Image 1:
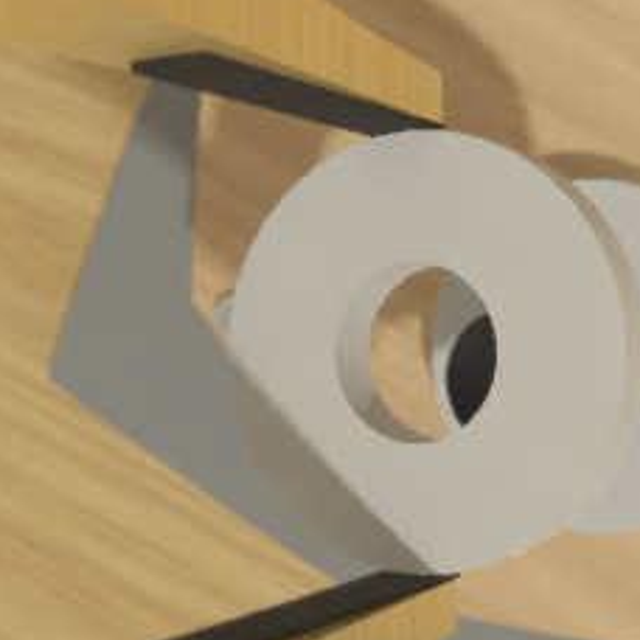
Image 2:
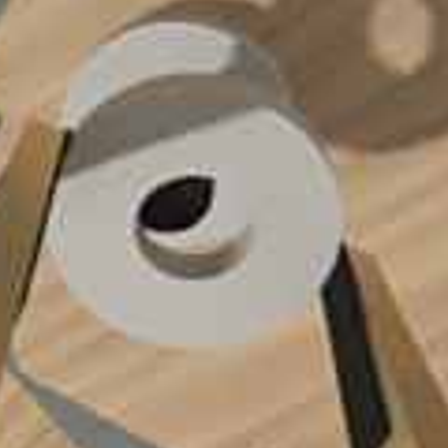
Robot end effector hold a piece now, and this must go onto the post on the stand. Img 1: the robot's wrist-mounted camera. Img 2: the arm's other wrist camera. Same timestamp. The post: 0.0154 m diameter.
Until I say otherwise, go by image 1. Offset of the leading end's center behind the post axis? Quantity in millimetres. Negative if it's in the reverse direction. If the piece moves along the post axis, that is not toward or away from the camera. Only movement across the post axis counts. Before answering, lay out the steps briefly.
Image 1: leading end at x=445, y=352, post at x=511, y=383
Image 2: leading end at x=194, y=205, post at x=165, y=189
Let g be the gap along the axis, d the offset away from image 1's camera, and s the offset downward in image 1
s ≈ -4.8 mm
In image 1 it looks 5.4 mm out along the axis: 0.43 g + 0.9 d + 0.03 s = 5.4
In image 2 it looks 1.2 mm out along the axis: 0.41 g - 0.91 d + 0.02 s = 1.2
Solving: g = 8.2 mm, d = 2.3 mm
Answer: 2.3

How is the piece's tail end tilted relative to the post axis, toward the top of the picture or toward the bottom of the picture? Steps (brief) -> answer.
Leading end at x=445, y=352
10 mm back along its center line: x=399, y=353
If it were straight, that would be at x=396, y=363
The difference has a component of 9.1 px toward the top of the picture
At about 10.87 px/mm, that's 9.1 / 10.87 = 0.8 mm
Its tail end leans asin(0.8 / 10) = 5° that way, so its leading end points toward the bottom of the picture
Answer: up

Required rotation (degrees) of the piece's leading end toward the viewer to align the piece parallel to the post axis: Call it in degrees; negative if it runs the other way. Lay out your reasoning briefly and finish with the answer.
Leading end at x=445, y=352
10 mm back along its center line: x=399, y=353
If it were straight, that would be at x=396, y=363
The difference has a component of 5.9 px toward the viewer
At about 9.37 px/mm, that's 5.9 / 9.37 = 0.6 mm
Its tail end leans asin(0.6 / 10) = 3° that way, so its leading end points away from the viewer
Answer: 3
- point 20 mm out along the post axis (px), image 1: x=420, y=411
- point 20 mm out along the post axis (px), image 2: x=150, y=247
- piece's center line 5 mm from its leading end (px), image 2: x=194, y=222
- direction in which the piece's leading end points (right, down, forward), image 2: [0.00, -0.50, 0.87]
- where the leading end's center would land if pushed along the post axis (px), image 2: x=198, y=183
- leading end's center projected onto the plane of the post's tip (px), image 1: x=480, y=343

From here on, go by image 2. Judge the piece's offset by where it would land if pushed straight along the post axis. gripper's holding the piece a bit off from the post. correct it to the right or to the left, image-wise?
to the left

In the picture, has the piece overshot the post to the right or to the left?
It has overshot to the right.
